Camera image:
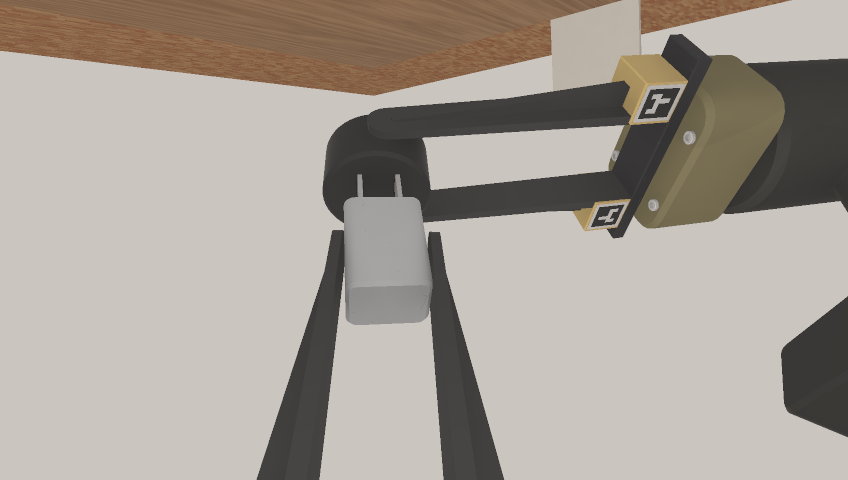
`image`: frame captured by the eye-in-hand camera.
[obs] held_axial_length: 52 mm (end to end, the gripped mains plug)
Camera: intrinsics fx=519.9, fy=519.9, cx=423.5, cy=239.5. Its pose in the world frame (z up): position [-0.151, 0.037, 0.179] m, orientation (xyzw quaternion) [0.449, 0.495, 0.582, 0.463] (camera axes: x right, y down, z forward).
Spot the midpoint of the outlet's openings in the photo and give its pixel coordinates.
(378, 187)

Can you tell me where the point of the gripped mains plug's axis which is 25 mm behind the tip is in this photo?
(382, 233)

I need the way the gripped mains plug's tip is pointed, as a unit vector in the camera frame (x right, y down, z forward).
[-0.11, -0.73, 0.67]

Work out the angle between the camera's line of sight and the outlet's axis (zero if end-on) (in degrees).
41 degrees

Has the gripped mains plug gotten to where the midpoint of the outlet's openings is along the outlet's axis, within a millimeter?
yes

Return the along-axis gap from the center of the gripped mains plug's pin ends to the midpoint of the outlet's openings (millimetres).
0 mm

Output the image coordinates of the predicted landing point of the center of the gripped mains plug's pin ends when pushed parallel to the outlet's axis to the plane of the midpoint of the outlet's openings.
(378, 179)

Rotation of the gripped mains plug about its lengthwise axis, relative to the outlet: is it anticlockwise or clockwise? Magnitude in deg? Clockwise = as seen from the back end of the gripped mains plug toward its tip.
clockwise, 2 degrees

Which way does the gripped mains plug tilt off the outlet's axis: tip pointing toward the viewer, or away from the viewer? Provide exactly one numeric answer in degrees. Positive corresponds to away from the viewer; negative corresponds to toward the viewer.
0

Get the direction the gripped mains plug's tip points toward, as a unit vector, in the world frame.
[0.75, 0.06, -0.66]

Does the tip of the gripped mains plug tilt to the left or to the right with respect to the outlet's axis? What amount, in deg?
left, 3 degrees

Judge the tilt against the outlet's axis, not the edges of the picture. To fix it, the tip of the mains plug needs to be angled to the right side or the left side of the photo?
It needs to be angled to the right side.

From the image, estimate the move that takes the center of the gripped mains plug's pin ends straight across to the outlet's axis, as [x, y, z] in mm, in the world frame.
[2.3, 0.1, 2.7]

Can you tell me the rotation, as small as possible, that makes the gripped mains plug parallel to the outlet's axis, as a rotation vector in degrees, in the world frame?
[2, 0, 2]

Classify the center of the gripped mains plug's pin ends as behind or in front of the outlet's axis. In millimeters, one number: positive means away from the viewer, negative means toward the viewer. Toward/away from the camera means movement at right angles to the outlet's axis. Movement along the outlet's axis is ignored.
-4
